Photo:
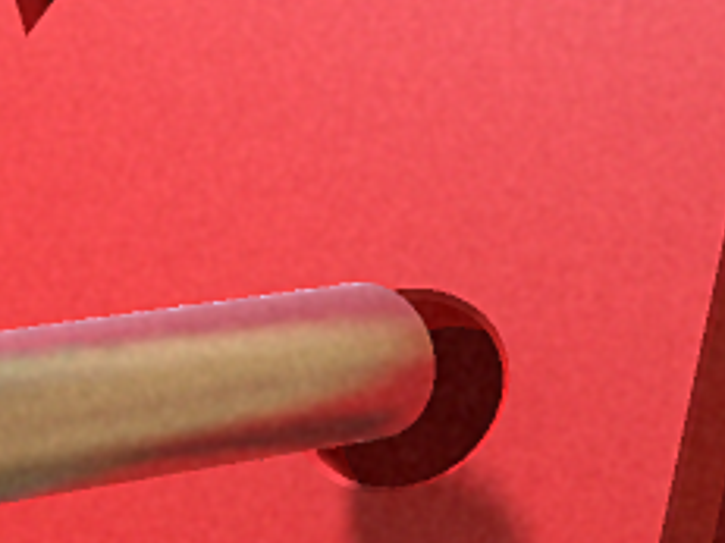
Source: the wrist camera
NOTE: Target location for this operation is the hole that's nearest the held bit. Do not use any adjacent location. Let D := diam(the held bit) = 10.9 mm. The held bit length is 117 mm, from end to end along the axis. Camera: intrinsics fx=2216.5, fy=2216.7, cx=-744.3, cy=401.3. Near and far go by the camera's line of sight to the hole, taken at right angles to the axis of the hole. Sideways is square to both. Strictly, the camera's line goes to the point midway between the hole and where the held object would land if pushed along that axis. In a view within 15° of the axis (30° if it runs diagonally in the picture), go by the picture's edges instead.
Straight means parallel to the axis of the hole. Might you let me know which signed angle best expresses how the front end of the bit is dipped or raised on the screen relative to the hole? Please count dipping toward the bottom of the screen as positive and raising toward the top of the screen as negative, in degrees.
-28°

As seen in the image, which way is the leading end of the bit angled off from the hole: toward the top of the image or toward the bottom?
top

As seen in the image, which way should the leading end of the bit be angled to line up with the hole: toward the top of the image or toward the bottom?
bottom

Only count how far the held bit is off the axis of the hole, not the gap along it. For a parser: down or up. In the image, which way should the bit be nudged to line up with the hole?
down

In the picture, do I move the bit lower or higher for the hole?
Move it lower in the picture.
